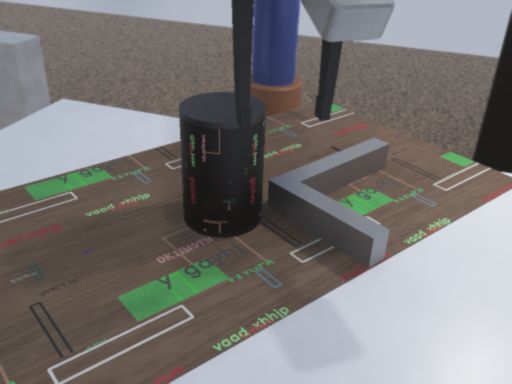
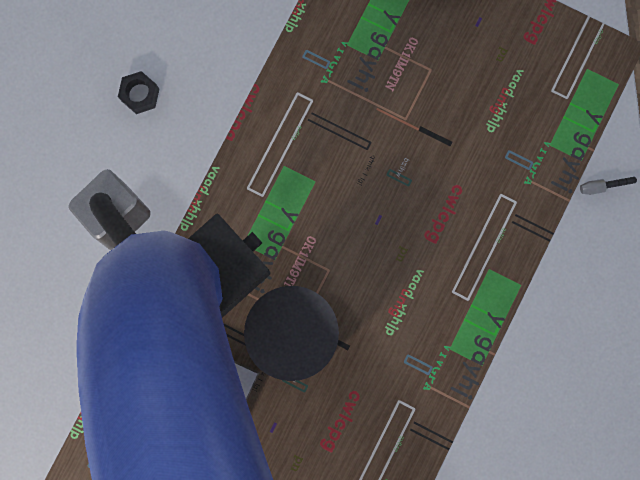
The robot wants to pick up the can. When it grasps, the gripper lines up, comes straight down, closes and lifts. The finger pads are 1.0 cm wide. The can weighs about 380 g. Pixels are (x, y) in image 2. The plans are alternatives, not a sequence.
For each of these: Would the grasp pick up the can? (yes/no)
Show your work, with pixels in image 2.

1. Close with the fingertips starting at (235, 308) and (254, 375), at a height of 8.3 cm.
Way in: clear.
The fingers overlap it by 2.7 cm from their tips.
They meet a corner or a slope.
That's too steep for friction to hold.
Answer: no

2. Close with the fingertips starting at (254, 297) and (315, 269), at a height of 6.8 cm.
Way in: clear.
The fingers overlap it by 4.2 cm from their tips.
They only catch its edge, so the first finger pushes it aside.
Answer: no
